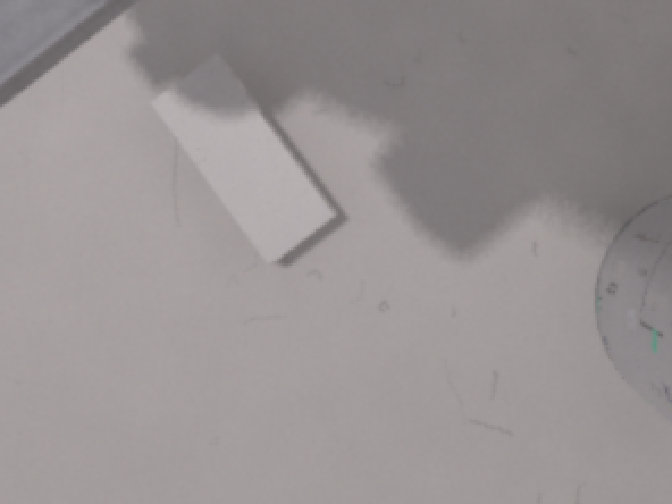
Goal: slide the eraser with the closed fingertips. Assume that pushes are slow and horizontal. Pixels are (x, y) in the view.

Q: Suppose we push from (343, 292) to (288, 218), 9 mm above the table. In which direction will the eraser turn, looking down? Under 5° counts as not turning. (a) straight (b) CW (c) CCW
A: a
